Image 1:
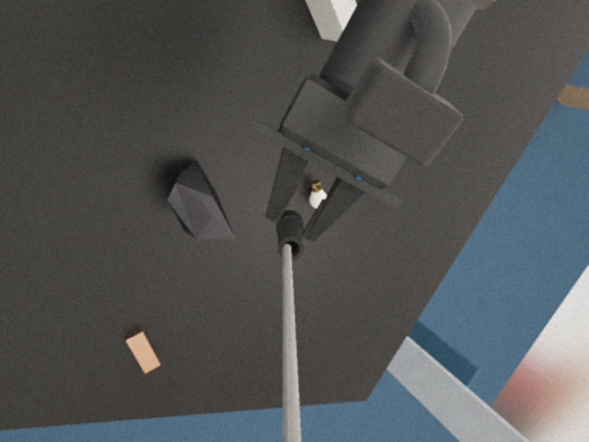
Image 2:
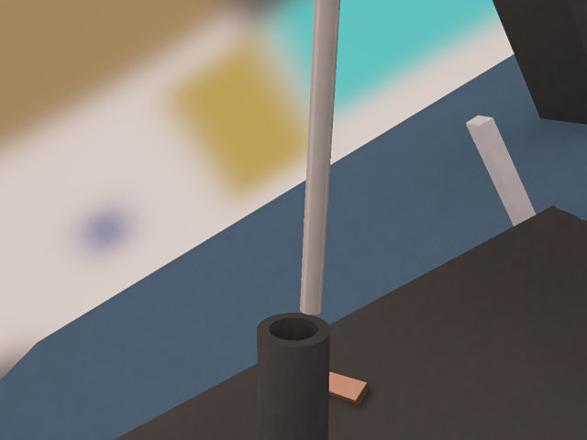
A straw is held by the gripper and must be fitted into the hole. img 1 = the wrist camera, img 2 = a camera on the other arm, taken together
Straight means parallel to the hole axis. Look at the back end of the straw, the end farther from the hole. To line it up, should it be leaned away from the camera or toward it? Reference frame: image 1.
Away
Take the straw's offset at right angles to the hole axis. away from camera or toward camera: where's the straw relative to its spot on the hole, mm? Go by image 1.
toward camera, 2.7 mm
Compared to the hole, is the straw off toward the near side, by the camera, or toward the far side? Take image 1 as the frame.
Toward the near side, 2.7 mm.
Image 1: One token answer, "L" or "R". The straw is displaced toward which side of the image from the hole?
L
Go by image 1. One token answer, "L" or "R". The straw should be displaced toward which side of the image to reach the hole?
R
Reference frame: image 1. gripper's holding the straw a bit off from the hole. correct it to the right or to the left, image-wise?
to the right
